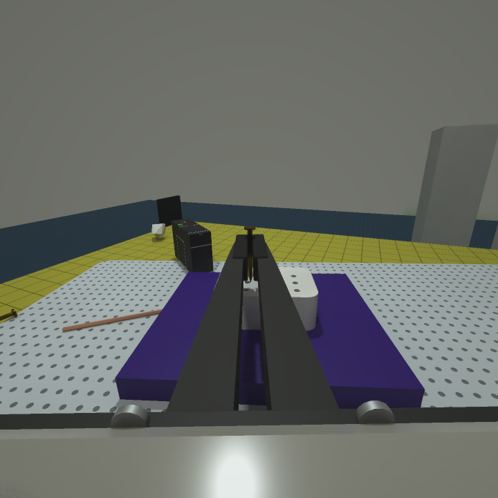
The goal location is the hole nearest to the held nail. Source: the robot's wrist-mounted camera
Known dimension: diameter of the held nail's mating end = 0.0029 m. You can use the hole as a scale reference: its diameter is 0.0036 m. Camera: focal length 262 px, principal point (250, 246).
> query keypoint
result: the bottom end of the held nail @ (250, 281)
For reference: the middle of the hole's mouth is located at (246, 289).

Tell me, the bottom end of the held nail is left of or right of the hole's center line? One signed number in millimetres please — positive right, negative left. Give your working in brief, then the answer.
Tip at (250, 281), hole at (246, 289)
Gap along the axis ≈ 4.0 mm
Pushed straight in, it lands at (250, 288)
Its miss has a component of 4.5 px right
Scale that way ≈ 1.68 px/mm
Offset = 4.5 / 1.68 = 2.7 mm
Answer: 2.7
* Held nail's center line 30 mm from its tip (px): (249, 233)
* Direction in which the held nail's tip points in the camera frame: [0.01, 0.95, 0.32]
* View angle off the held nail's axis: 64°
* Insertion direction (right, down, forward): [0.01, 0.95, 0.32]
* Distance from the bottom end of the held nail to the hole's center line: 3.3 mm
